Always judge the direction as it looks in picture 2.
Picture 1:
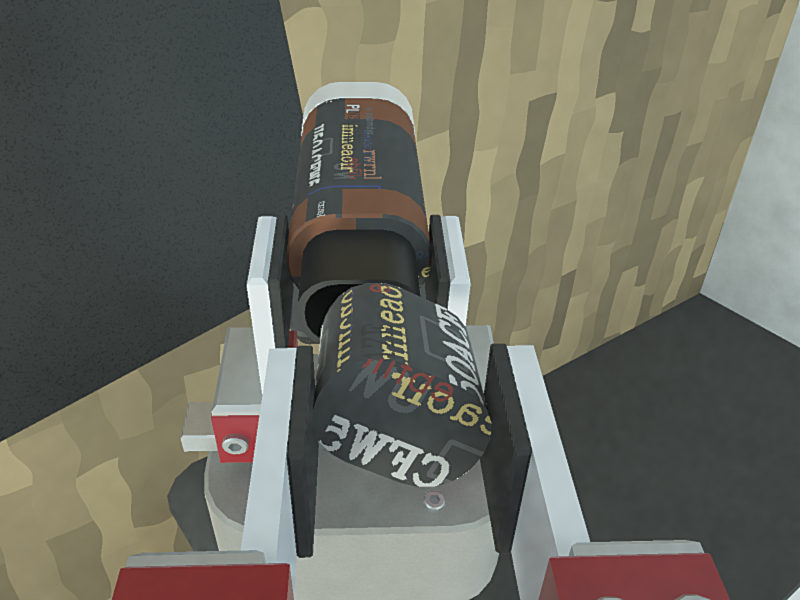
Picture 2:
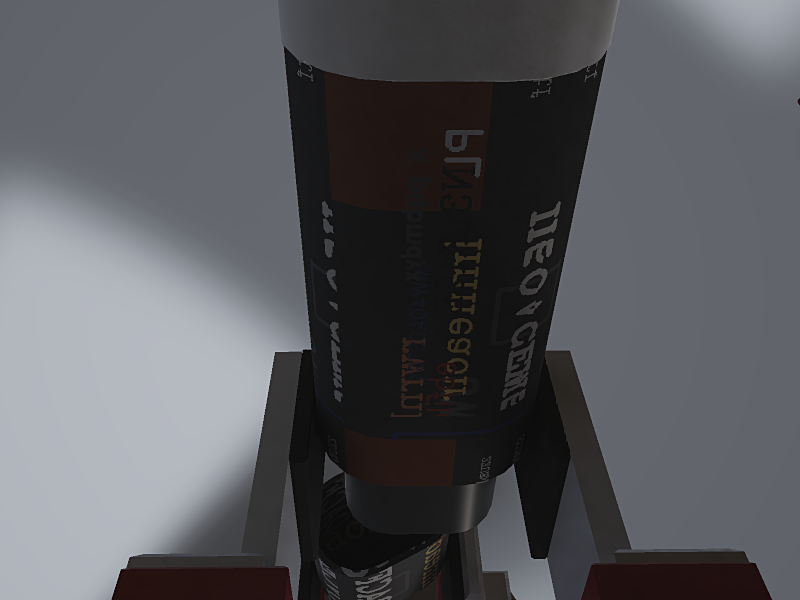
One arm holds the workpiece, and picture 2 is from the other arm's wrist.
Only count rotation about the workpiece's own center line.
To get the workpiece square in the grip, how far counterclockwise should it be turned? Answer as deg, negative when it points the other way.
-27
